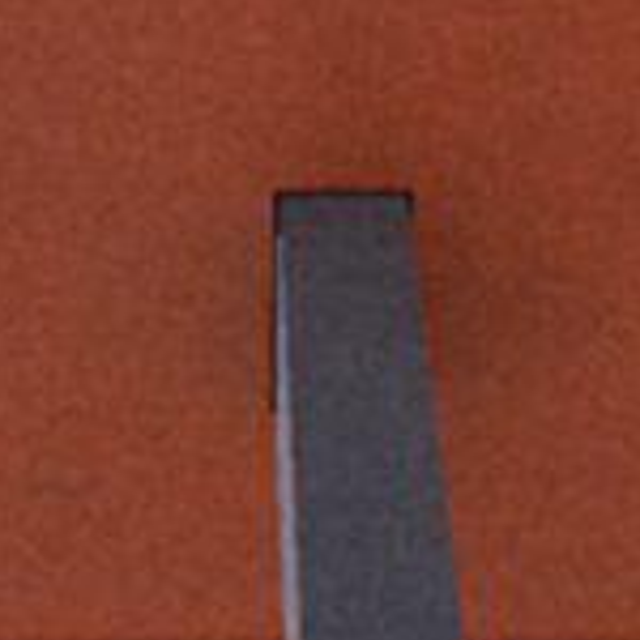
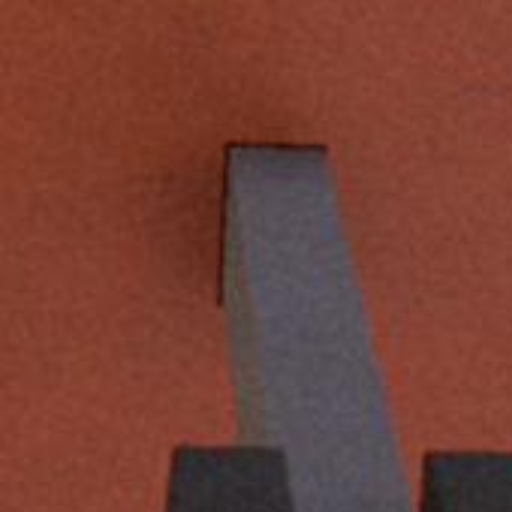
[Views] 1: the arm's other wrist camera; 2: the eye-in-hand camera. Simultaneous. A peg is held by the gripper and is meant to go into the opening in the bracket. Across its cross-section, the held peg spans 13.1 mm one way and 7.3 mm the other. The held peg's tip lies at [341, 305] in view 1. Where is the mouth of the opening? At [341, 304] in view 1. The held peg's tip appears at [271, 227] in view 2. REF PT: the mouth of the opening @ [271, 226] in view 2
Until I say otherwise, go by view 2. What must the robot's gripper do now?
It's lined up and straight, so push it straight in.
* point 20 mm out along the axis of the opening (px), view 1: [352, 451]
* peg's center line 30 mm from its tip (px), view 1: [359, 533]
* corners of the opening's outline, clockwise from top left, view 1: [273, 190], [413, 190], [406, 413], [270, 413]
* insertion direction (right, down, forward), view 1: [0.00, -0.51, 0.86]
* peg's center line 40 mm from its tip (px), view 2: [309, 444]
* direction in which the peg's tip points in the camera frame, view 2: [-0.05, -0.31, 0.95]
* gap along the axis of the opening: 0 mm
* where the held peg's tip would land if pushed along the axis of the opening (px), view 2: [271, 226]
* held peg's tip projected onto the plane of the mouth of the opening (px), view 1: [340, 304]
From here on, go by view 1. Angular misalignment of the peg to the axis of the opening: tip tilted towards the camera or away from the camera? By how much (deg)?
0 degrees
